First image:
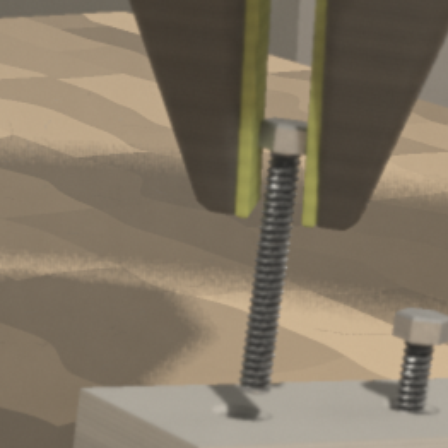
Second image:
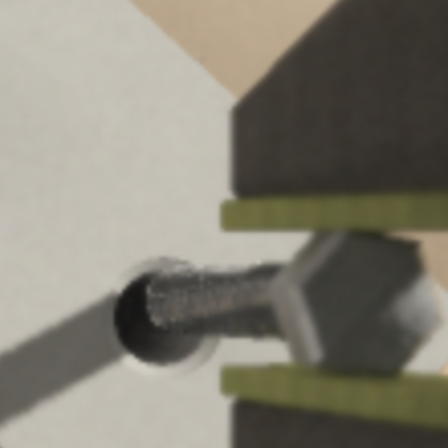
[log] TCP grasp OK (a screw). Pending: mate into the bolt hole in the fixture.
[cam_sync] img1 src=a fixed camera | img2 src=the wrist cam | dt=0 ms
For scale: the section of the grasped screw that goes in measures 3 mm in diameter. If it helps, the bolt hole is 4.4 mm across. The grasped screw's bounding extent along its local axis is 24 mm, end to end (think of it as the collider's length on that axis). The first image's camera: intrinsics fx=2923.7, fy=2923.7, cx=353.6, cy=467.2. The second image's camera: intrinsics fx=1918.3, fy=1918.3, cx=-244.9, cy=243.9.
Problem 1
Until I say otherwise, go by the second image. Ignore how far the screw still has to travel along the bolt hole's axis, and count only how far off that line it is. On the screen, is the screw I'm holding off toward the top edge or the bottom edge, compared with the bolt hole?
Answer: top
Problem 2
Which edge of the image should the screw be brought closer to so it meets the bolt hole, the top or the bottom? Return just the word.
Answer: bottom
